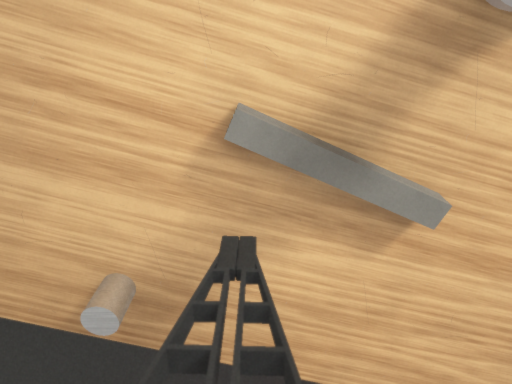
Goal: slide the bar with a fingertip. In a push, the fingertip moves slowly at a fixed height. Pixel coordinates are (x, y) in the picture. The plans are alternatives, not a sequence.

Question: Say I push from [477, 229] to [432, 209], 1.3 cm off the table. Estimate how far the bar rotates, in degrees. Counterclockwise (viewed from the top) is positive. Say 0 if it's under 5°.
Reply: 0

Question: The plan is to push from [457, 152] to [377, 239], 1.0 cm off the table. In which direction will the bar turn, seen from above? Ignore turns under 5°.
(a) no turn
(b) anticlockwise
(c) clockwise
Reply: c

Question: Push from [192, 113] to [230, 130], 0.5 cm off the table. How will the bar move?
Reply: It slides along with almost no turn.

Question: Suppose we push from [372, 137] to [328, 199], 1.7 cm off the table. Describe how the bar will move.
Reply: It slides, and turns clockwise by about 20° (seen from above).

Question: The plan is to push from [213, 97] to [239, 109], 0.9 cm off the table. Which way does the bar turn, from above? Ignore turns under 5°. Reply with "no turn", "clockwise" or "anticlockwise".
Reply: no turn

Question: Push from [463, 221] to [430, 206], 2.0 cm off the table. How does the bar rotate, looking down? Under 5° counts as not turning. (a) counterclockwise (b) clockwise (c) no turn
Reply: c

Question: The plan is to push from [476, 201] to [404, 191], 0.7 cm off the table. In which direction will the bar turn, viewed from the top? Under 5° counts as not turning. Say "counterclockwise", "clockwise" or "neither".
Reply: neither
